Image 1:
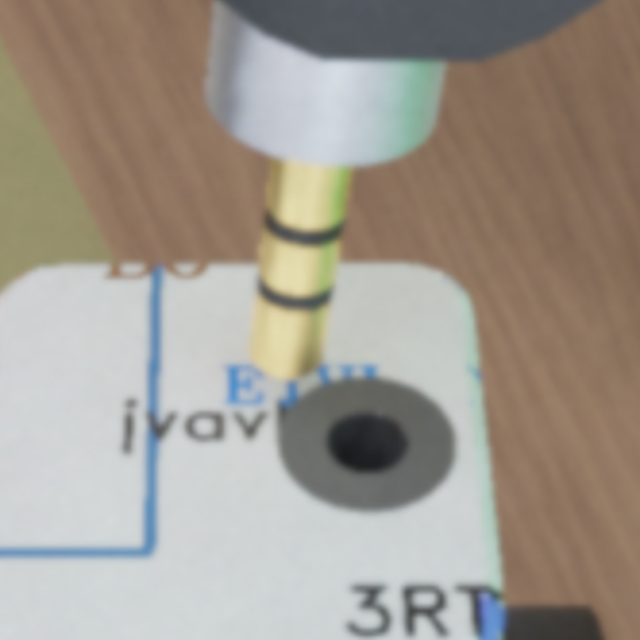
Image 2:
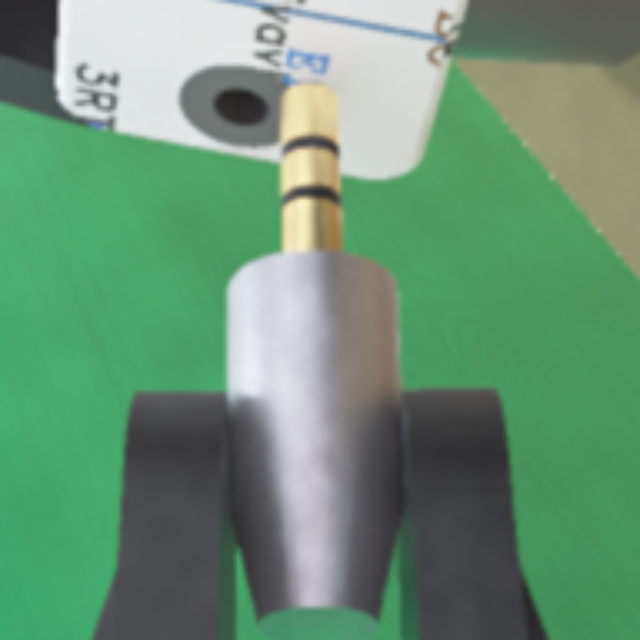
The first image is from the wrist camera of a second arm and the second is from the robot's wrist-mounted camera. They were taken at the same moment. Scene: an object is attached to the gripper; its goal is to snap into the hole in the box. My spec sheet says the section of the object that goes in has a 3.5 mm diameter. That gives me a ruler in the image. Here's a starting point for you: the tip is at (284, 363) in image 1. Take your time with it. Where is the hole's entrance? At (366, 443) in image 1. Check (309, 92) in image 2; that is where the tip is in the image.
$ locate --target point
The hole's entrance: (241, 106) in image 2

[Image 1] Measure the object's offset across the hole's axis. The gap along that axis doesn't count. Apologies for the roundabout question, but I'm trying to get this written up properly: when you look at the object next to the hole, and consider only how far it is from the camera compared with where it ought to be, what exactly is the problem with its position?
It's too far from the camera
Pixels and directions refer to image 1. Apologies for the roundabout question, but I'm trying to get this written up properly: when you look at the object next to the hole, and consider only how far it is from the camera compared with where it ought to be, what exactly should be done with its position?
Move it closer to the camera
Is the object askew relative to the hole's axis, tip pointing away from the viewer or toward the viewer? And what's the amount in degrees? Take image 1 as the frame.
10° toward
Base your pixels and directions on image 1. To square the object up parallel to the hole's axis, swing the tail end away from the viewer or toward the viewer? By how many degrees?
10° toward
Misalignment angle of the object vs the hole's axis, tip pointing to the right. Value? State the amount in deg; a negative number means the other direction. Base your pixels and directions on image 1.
-5
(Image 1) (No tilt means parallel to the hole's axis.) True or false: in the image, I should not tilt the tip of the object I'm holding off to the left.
True
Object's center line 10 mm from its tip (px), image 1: (309, 181)
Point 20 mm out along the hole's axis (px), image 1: (387, 103)
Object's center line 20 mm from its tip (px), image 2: (314, 383)
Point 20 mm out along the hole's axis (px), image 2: (186, 366)
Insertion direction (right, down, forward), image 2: [0.16, -0.78, 0.61]
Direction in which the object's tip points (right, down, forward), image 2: [0.01, -0.86, 0.52]
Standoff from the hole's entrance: 0.9 mm
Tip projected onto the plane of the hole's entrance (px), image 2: (311, 82)
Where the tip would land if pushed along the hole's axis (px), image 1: (284, 376)
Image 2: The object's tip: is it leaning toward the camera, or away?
toward
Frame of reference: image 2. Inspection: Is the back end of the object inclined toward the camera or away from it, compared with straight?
The back end is inclined 6° away from the camera.
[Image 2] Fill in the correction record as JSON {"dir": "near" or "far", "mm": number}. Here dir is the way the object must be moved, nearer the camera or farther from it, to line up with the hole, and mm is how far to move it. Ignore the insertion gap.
{"dir": "far", "mm": 3.7}
